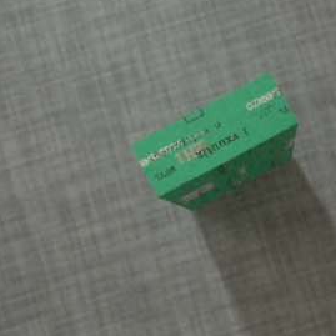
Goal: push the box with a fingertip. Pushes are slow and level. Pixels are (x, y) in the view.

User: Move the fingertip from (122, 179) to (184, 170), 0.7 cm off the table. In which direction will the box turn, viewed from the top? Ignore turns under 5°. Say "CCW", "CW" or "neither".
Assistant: neither
